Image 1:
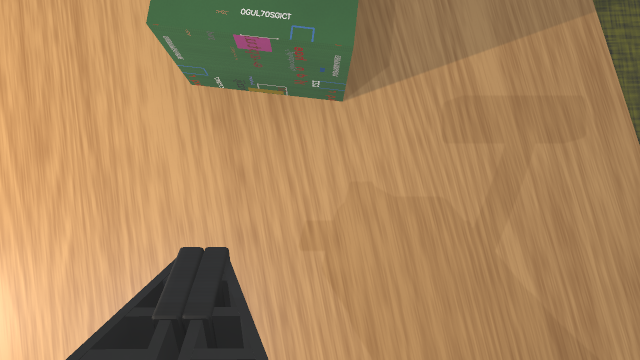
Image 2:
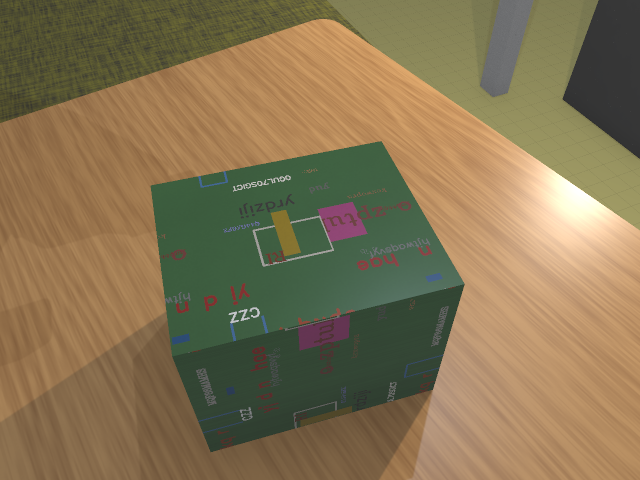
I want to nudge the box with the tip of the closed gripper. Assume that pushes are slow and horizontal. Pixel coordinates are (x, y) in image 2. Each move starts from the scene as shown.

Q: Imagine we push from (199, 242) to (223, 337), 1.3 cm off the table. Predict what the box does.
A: It slides, and turns counterclockwise by about 30° (seen from above).

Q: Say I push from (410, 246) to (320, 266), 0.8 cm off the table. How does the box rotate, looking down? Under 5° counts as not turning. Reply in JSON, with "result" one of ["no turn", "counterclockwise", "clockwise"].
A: {"result": "counterclockwise"}

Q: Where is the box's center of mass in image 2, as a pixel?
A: (298, 292)
